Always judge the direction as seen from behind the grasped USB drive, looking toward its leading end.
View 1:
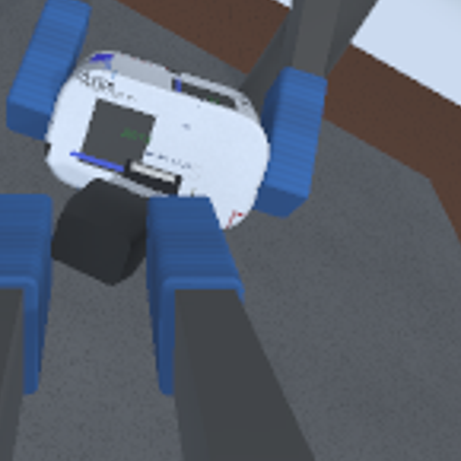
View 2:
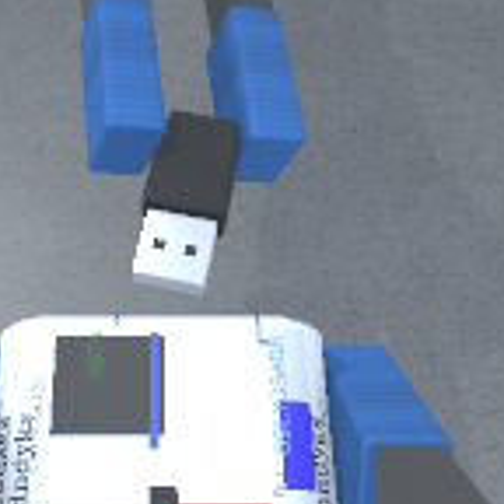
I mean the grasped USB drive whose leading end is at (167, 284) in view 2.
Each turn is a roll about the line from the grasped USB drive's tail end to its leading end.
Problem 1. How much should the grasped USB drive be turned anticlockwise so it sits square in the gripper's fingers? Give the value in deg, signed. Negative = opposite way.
18
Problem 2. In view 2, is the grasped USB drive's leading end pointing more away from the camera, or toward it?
toward
